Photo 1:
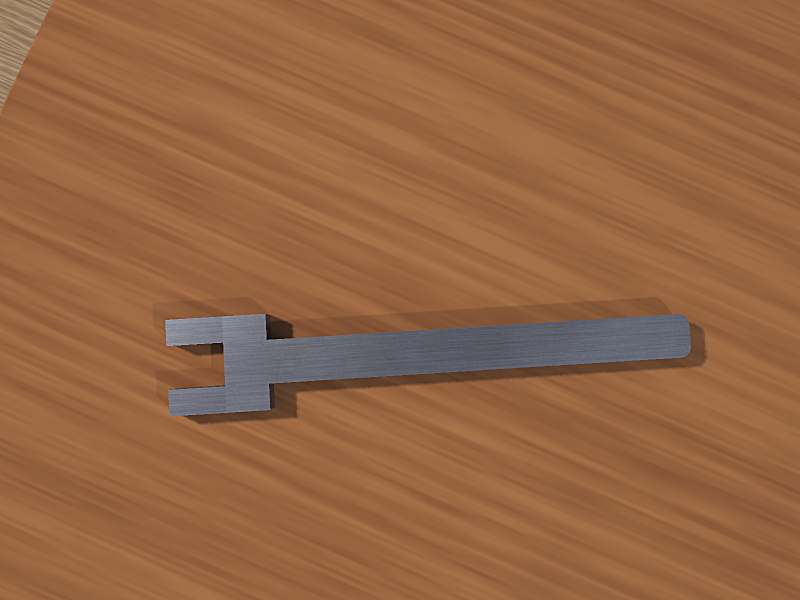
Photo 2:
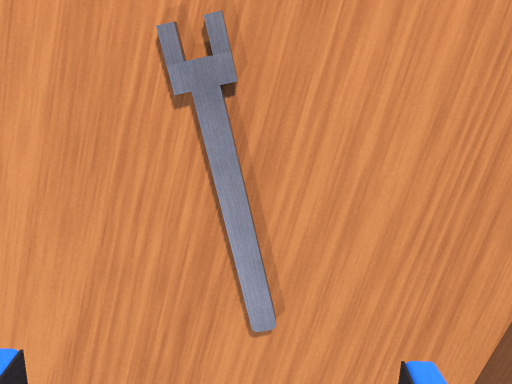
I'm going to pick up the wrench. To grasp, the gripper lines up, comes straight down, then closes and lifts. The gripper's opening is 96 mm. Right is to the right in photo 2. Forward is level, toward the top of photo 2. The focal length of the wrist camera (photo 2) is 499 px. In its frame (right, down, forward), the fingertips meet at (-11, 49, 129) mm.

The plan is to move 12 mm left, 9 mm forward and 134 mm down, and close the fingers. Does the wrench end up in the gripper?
No.

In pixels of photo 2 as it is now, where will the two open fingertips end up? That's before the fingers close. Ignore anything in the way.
(118, 188) and (306, 194)

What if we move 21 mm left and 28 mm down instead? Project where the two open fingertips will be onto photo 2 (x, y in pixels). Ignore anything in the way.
(1, 316) and (307, 325)
